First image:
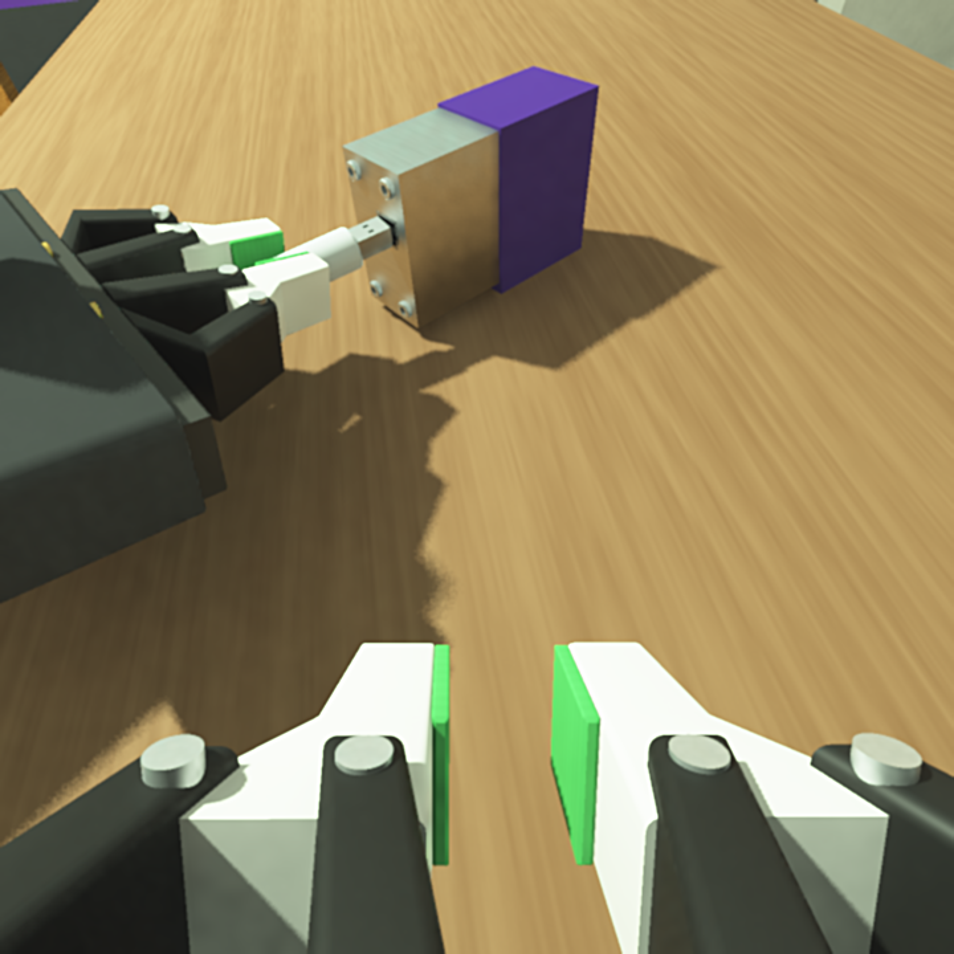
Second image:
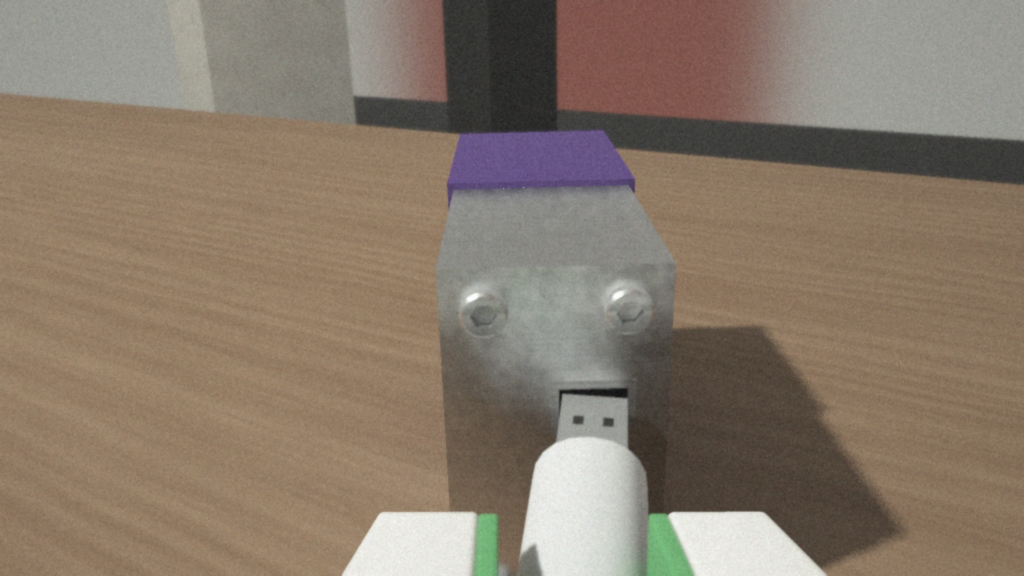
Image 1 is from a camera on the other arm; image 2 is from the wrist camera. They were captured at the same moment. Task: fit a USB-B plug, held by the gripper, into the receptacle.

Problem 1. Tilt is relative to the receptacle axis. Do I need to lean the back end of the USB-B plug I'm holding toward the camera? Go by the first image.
Yes.
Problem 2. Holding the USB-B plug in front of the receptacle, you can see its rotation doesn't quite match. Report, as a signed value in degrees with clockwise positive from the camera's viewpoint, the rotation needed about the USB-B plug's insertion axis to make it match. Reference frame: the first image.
-2 degrees
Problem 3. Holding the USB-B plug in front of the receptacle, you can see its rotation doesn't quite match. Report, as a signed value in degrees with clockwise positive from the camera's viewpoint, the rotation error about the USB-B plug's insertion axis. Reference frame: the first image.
+2 degrees
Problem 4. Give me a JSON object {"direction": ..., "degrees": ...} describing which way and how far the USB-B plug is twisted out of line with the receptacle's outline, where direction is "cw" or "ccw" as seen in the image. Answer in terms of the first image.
{"direction": "cw", "degrees": 2}
